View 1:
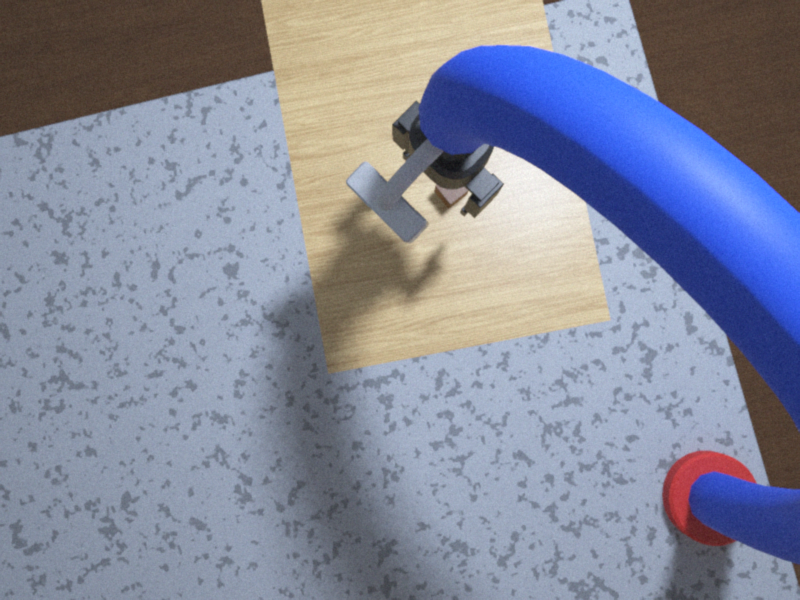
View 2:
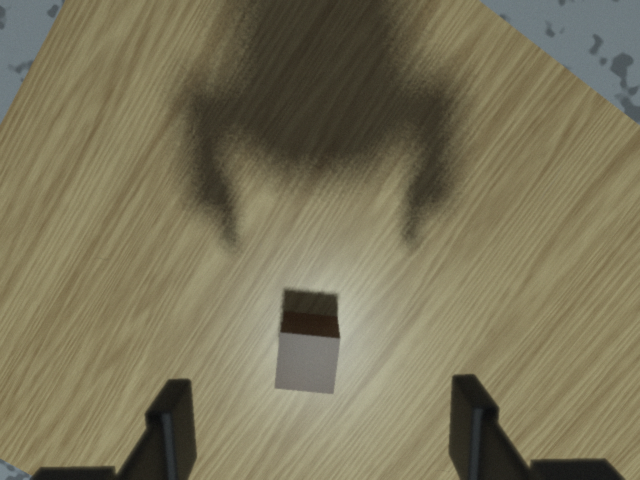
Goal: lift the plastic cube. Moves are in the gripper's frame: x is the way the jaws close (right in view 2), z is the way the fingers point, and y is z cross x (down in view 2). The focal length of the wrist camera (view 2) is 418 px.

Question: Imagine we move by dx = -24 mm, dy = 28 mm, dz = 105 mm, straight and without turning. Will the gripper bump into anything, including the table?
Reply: Yes.

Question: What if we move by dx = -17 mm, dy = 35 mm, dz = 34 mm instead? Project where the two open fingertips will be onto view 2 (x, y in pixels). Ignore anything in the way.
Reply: [180, 451] and [367, 448]

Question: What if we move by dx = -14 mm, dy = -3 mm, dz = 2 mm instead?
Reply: [143, 405] and [393, 401]

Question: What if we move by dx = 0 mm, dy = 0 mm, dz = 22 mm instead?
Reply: [215, 375] and [427, 372]

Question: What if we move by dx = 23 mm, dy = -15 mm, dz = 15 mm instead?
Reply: [283, 340] and [512, 336]

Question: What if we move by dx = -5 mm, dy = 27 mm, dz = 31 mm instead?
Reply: [211, 435] and [404, 432]

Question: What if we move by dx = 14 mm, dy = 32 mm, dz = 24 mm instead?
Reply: [265, 460] and [466, 457]

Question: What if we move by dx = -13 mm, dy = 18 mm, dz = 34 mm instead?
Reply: [189, 408] and [380, 405]
